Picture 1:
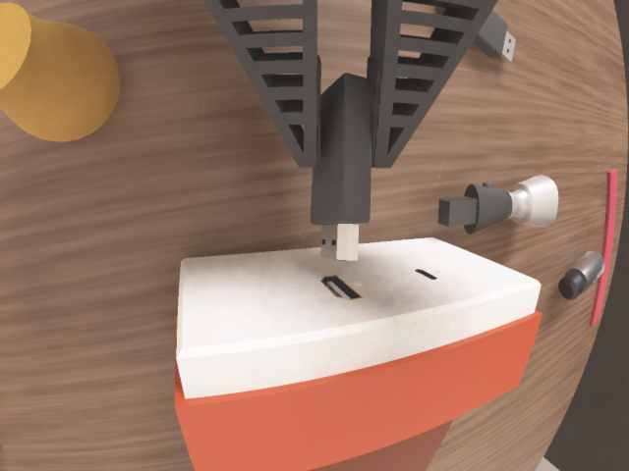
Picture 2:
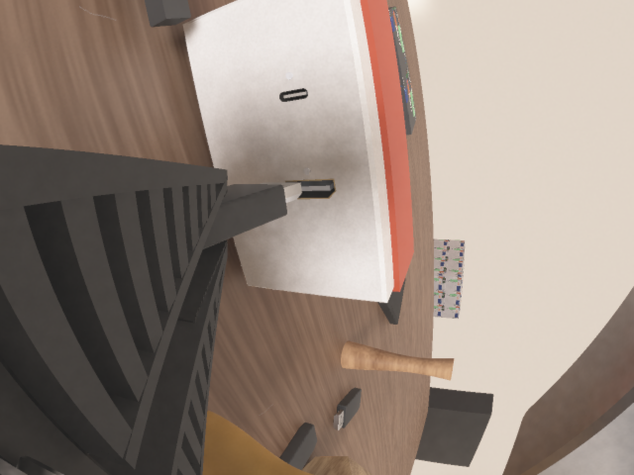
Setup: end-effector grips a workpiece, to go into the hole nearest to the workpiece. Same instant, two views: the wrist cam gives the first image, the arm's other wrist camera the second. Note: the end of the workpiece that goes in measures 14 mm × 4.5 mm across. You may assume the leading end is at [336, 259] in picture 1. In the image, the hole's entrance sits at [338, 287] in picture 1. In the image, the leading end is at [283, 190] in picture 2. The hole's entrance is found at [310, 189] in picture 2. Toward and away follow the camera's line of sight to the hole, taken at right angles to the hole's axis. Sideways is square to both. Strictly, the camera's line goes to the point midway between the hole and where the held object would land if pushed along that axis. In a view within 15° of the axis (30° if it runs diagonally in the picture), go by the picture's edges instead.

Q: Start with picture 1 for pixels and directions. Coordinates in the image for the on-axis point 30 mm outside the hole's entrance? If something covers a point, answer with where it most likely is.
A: [343, 159]

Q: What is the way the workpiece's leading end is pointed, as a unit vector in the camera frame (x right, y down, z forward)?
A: [-0.04, 1.00, -0.01]

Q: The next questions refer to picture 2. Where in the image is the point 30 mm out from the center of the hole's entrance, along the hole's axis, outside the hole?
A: [250, 237]

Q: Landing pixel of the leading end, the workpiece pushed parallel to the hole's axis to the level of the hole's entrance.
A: [291, 184]

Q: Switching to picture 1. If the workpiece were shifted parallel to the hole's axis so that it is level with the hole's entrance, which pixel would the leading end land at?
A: [335, 278]

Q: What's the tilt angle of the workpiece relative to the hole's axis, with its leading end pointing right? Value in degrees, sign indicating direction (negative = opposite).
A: 0

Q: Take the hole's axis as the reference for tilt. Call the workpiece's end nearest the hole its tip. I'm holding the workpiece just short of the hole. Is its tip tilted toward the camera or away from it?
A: Toward the camera.

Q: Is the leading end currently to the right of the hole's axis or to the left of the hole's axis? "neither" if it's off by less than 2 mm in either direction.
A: neither

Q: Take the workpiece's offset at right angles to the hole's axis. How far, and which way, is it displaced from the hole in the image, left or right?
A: 1 mm left

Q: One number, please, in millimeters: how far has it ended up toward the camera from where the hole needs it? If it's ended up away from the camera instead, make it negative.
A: -6 mm

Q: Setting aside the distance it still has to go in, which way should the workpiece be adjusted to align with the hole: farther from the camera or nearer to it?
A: Nearer

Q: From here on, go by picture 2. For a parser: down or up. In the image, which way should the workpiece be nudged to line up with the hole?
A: down

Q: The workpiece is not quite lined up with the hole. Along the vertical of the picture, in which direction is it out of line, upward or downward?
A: Upward
